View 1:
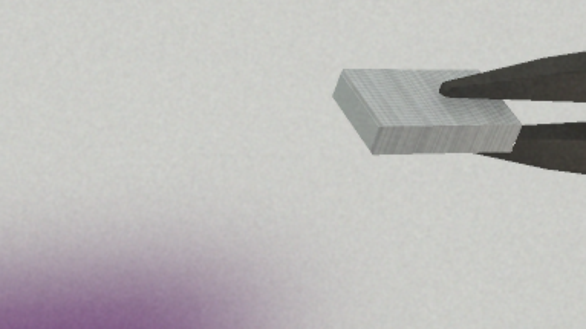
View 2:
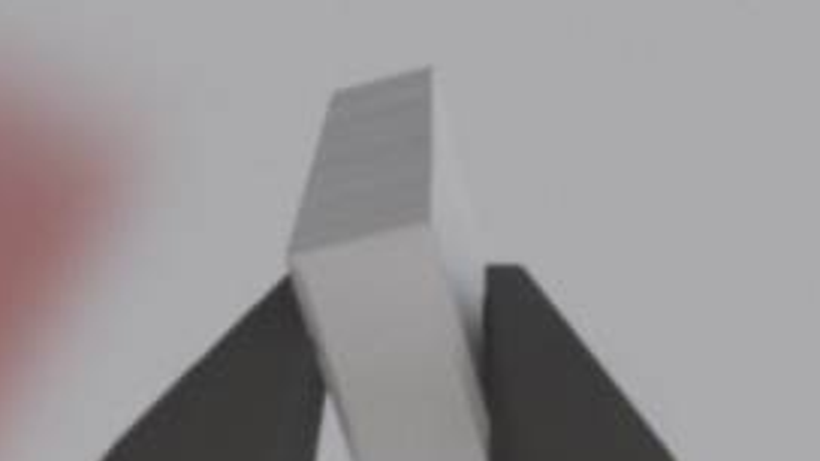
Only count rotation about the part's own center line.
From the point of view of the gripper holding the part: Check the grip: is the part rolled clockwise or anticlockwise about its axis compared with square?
Anticlockwise
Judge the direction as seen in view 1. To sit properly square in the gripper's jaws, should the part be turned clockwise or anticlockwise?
Anticlockwise
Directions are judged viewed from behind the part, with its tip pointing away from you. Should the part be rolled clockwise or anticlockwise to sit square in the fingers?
Clockwise
